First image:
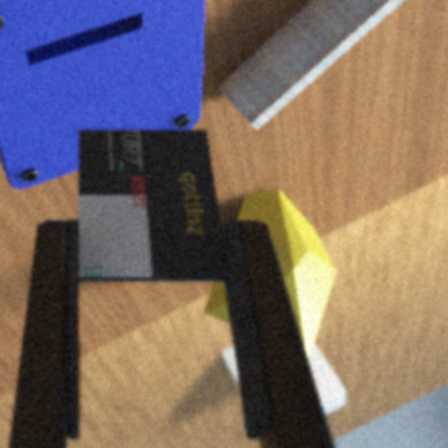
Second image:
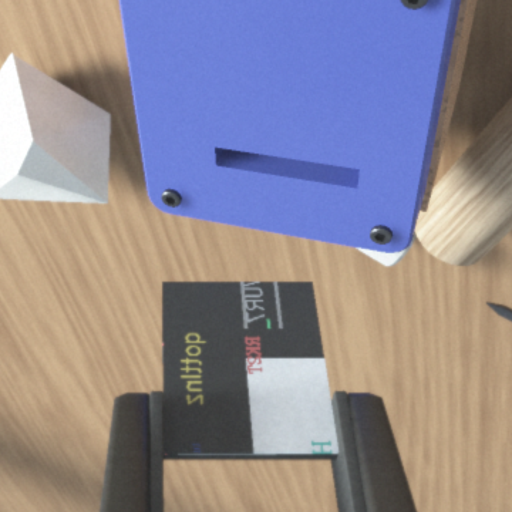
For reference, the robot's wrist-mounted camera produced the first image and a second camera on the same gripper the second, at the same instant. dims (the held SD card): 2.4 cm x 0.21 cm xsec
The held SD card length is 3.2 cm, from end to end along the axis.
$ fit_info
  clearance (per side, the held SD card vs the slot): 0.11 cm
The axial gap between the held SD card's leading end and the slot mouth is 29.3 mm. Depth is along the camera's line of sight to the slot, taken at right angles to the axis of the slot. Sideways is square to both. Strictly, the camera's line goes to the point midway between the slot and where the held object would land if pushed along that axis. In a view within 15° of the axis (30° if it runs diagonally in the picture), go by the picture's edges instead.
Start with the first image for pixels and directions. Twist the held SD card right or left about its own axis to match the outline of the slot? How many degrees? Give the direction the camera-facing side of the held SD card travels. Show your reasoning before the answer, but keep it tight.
Across its leading end, its midline runs from (77,132) to (205,132)
Matched to the slot, that would run from (78,136) to (206,127)
So it's rolled about 6° right
=> left, 6°
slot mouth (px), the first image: (85,39)
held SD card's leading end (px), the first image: (141,132)
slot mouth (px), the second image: (285,167)
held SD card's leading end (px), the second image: (236,285)
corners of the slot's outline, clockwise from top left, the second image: (214,147), (359,169), (357,188), (215,165)
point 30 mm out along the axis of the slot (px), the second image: (235,289)
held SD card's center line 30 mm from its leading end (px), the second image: (249,444)
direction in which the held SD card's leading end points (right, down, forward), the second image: [0.00, -0.79, 0.62]
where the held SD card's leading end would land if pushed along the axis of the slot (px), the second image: (285,166)
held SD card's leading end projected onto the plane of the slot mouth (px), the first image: (85,40)
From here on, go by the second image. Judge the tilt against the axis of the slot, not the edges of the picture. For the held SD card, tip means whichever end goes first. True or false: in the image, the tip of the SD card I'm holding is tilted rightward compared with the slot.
False
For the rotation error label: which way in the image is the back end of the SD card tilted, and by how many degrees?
Right, 19°
